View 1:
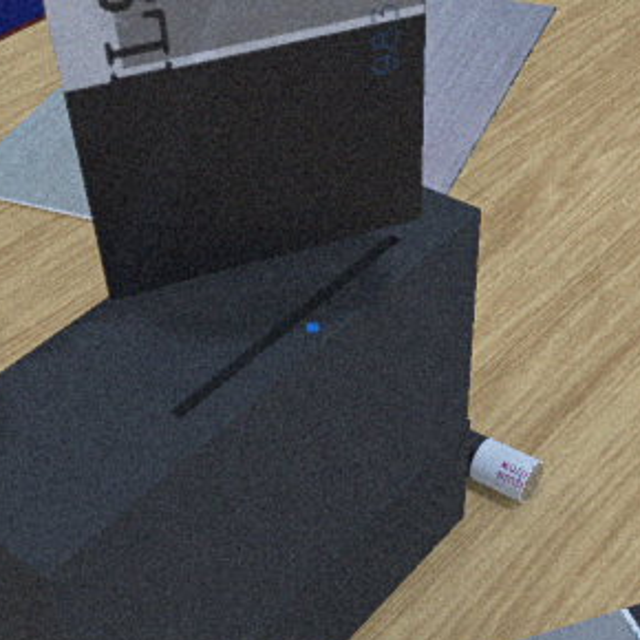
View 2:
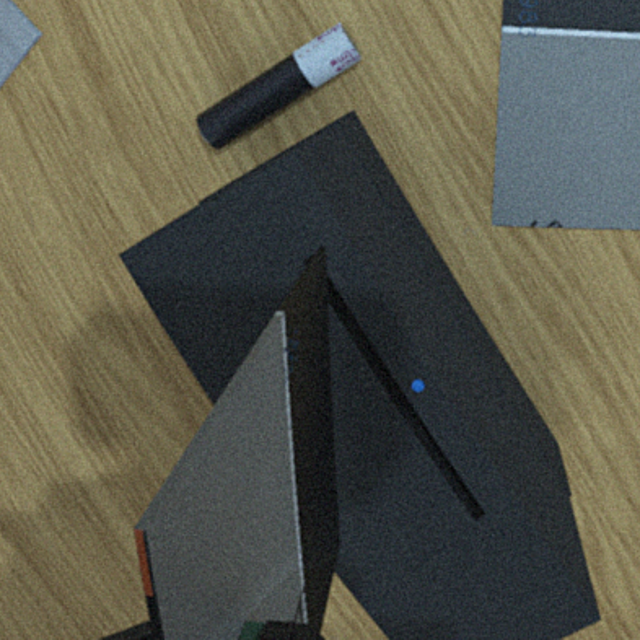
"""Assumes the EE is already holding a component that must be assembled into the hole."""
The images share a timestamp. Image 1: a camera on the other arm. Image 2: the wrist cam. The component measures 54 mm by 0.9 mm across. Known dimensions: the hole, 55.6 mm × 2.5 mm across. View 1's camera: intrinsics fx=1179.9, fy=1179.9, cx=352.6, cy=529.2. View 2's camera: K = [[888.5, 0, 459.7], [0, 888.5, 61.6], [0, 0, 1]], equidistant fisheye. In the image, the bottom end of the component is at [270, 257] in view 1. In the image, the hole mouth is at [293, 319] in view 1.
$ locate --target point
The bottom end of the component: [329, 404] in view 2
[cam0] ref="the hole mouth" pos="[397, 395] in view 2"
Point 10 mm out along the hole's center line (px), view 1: [289, 268]
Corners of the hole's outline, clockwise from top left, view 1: [169, 412], [389, 234], [401, 239], [181, 418]
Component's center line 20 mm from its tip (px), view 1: [260, 147]
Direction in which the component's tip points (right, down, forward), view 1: [0.02, 0.66, 0.75]
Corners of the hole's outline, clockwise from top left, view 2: [302, 261], [315, 253], [486, 514], [474, 520]
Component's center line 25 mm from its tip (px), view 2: [306, 474]
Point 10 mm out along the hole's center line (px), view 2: [393, 419]
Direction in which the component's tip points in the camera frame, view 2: [-0.01, -0.02, 1.00]
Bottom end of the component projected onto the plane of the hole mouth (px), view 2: [333, 393]
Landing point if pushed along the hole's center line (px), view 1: [272, 282]
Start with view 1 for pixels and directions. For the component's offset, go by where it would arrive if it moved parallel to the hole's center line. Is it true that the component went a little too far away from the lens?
Yes
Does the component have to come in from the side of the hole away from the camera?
Yes
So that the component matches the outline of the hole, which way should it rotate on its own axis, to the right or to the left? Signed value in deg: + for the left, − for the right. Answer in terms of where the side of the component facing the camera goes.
-30
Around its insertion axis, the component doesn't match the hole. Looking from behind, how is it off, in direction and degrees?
Clockwise by 30°
